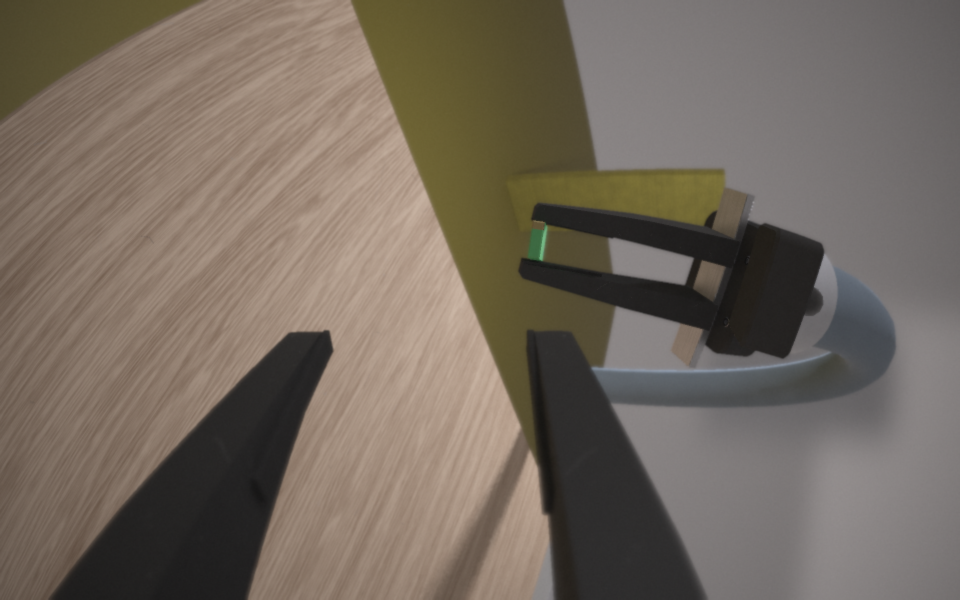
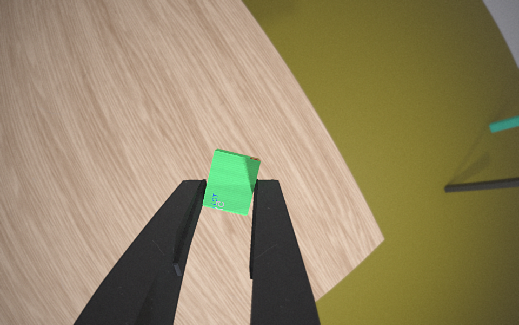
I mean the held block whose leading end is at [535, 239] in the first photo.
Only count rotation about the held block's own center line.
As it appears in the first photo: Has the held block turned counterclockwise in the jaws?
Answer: Yes
